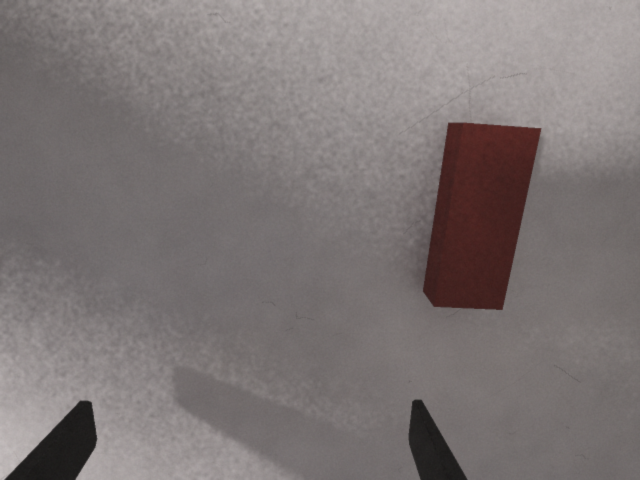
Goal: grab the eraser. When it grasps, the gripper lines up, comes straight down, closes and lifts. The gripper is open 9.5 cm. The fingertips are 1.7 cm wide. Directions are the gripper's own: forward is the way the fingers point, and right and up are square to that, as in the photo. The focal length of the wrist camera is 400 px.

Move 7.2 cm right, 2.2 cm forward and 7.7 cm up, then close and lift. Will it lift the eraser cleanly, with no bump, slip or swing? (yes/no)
yes
